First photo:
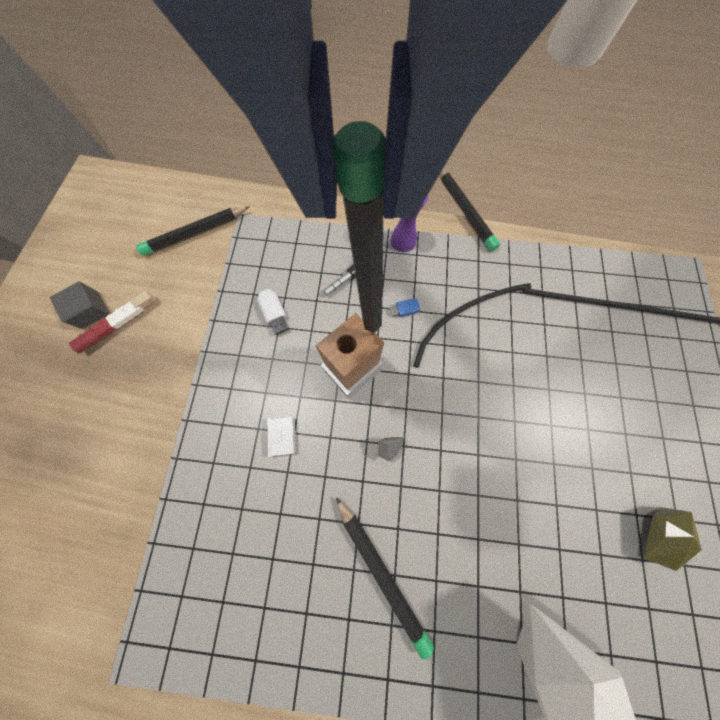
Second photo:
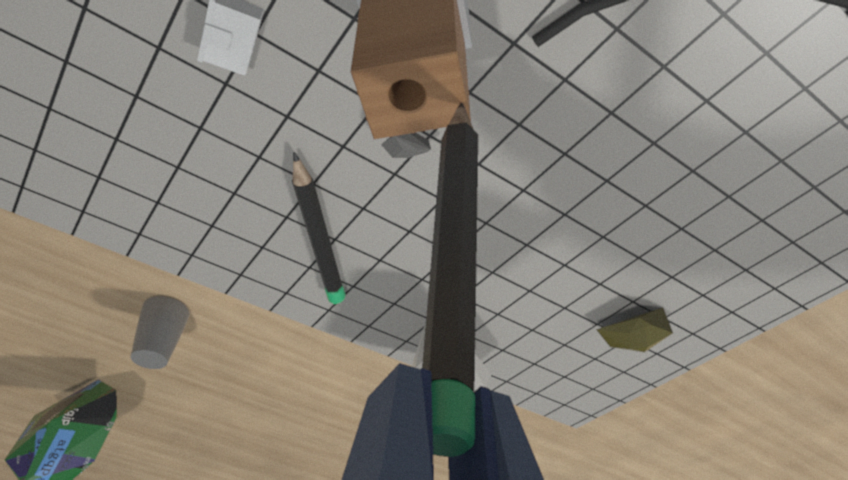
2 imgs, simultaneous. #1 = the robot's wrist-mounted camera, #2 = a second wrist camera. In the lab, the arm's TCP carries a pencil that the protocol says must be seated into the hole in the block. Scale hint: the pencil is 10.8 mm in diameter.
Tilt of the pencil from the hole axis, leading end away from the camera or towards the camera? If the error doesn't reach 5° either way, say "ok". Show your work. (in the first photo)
If it were straight, the pencil would be seen about 21° from end-on
It's seen about 20° from end-on
Its back end leans 21 - 20 = 1° towards the camera, so its leading end points away from the camera
=> ok

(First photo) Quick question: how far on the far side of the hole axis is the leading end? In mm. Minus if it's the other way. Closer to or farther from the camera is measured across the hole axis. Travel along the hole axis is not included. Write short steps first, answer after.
The first photo: leading end at (373, 334), hole at (346, 344)
The second photo: leading end at (461, 103), hole at (407, 96)
Let g be the gap along the axis, d the offset away from the first photo's camera, and s the offset to the right in the first photo
s ≈ 15.5 mm
In the first photo it looks 3.4 mm out along the axis: 0.32 g + 0.94 d - 0.15 s = 3.4
In the second photo it looks 1.4 mm out along the axis: 0.57 g - 0.74 d + 0.37 s = 1.4
Solving: g = 0.2 mm, d = 6.0 mm
=> 6.0

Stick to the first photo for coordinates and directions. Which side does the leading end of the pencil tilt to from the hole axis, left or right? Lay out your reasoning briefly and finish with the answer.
Leading end at (373, 334)
50 mm back along its center line: (369, 292)
If it were straight, that would be at (378, 291)
The difference has a component of 8.9 px left
At about 2.43 px/mm, that's 8.9 / 2.43 = 3.7 mm
Its back end leans asin(3.7 / 50) = 4° that way, so its leading end points right
=> Right
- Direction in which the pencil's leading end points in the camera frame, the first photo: [0.07, 0.25, 0.96]
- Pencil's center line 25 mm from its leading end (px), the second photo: (458, 154)
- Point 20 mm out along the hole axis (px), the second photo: (405, 138)
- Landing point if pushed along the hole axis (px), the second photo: (461, 103)
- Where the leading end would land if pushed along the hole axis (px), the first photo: (373, 334)
